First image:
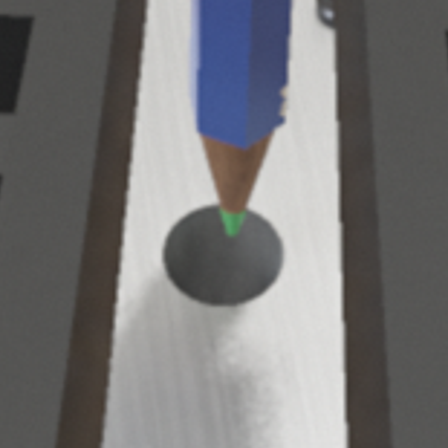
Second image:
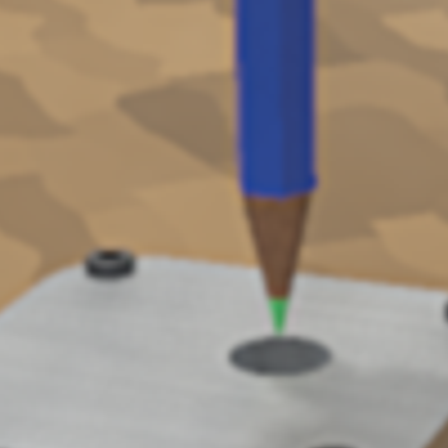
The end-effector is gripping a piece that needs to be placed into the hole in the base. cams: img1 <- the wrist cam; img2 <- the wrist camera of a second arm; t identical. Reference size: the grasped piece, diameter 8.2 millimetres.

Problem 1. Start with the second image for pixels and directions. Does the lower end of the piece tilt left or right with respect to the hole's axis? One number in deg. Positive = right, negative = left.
0.0
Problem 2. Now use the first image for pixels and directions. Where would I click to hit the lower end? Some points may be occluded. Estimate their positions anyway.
(232, 231)
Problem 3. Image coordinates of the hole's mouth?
(223, 253)
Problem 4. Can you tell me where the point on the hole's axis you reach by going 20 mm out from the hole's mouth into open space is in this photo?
(228, 89)
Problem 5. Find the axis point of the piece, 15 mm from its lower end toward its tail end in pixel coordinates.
(237, 108)
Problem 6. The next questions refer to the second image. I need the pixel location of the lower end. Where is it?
(279, 331)
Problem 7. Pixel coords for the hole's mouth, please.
(280, 356)
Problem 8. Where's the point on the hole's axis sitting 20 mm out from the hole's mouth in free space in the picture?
(276, 160)
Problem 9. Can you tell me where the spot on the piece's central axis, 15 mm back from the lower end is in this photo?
(276, 185)
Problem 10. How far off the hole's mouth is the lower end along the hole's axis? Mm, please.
2.2 mm
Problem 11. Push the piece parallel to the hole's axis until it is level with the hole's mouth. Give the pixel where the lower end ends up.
(279, 352)
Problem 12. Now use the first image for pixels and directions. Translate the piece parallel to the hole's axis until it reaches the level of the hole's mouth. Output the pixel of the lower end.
(231, 249)
